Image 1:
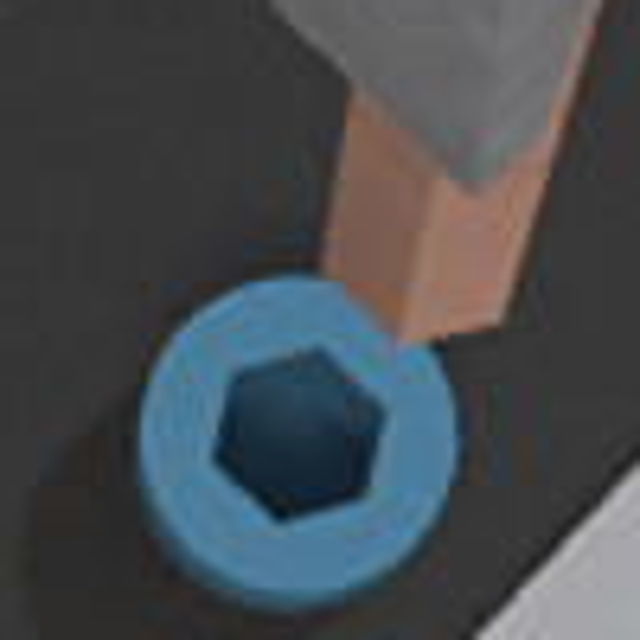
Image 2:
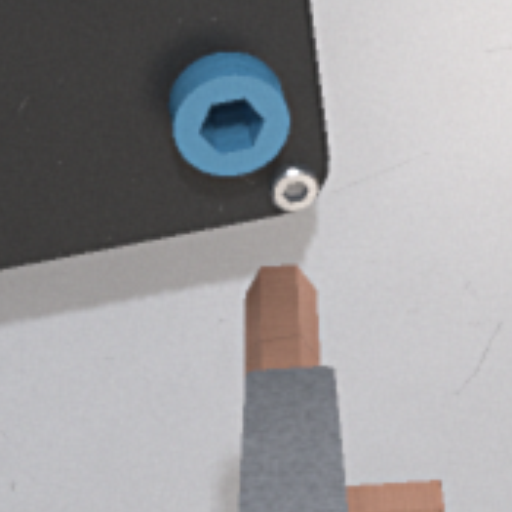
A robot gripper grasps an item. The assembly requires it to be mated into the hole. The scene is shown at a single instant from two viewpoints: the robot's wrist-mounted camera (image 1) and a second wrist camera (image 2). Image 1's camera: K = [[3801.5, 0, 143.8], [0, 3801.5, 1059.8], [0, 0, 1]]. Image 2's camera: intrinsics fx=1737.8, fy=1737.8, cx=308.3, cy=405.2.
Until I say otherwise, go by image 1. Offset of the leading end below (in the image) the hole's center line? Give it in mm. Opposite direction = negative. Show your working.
Leading end at (423, 253), hole at (298, 435)
Gap along the axis ≈ 36.1 mm
Pushed straight in, it lands at (322, 427)
Its miss has a component of 7.7 px up in the image
Scale that way ≈ 21.41 px/mm
Offset = 7.7 / 21.41 = 0.4 mm
Answer: -0.4

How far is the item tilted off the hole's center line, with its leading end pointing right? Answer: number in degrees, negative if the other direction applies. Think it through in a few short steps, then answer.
Leading end at (423, 253)
10 mm back along its center line: (450, 141)
If it were straight, that would be at (461, 187)
The difference has a component of 10.0 px left
At about 28.78 px/mm, that's 10.0 / 28.78 = 0.3 mm
Its rear end leans asin(0.3 / 10) = 2° that way, so its leading end points right
Answer: 2

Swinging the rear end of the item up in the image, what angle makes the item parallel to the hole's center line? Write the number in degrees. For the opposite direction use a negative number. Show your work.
Leading end at (423, 253)
10 mm back along its center line: (450, 141)
If it were straight, that would be at (461, 187)
The difference has a component of 47.0 px up in the image
At about 28.87 px/mm, that's 47.0 / 28.87 = 1.6 mm
Its rear end leans asin(1.6 / 10) = 9° that way, so its leading end points down in the image
Answer: -9

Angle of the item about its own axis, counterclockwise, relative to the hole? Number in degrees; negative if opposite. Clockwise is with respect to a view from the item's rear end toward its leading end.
-4
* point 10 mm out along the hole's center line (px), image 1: (321, 394)
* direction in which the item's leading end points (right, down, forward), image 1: [-0.02, 0.18, 0.98]
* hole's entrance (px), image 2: (232, 126)
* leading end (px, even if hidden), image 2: (280, 289)
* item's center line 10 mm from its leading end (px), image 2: (282, 340)
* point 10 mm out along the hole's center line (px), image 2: (243, 169)
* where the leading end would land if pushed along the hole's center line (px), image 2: (235, 119)

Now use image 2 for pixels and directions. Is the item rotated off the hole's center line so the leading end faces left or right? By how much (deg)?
7° right

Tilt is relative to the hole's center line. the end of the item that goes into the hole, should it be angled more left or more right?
left
